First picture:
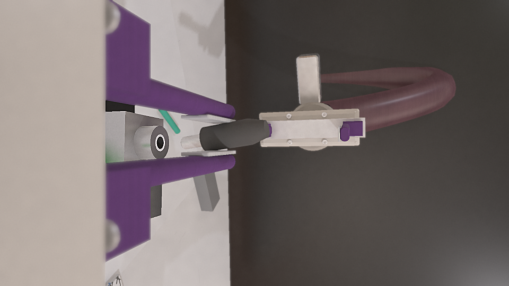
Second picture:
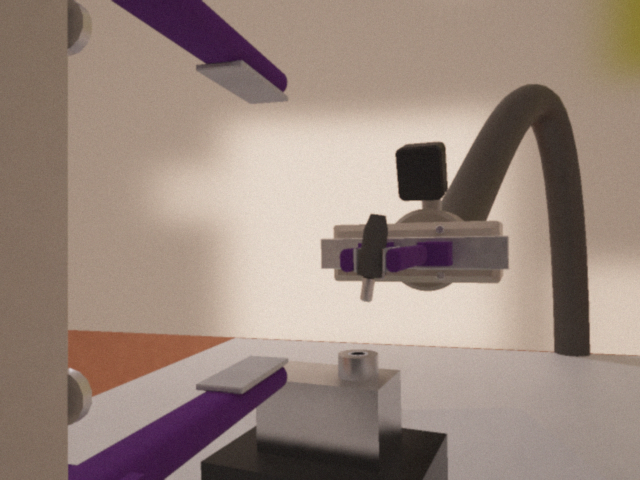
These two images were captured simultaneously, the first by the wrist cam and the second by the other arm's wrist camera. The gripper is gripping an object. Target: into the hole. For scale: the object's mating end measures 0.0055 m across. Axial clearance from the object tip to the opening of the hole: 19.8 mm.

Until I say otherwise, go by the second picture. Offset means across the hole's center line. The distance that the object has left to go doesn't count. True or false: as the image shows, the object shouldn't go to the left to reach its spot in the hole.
False
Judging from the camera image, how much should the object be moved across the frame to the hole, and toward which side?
3.7 mm toward the left
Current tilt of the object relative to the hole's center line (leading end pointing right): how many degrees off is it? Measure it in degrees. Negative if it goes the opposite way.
-9
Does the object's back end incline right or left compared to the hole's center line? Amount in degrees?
Right, 9 deg
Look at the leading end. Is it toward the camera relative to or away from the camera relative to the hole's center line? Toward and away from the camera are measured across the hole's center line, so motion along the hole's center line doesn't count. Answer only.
Away
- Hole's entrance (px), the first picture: (160, 142)
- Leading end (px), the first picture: (183, 143)
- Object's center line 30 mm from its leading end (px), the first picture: (247, 132)
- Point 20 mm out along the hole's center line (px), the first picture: (197, 142)
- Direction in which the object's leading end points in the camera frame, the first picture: [-0.94, 0.15, 0.32]
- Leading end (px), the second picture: (365, 301)
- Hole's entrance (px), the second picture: (358, 353)
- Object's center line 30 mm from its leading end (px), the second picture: (375, 233)
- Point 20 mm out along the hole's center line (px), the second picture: (357, 305)
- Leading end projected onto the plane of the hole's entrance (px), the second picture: (366, 346)
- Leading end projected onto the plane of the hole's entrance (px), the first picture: (143, 143)
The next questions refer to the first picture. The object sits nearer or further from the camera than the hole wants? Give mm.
Nearer, 13.6 mm.
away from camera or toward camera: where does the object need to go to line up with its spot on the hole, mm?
away from camera, 13.6 mm
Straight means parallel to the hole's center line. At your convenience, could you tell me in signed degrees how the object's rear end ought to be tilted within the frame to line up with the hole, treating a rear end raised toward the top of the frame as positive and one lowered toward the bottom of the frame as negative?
-9°
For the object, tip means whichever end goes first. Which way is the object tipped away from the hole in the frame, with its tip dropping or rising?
dropping
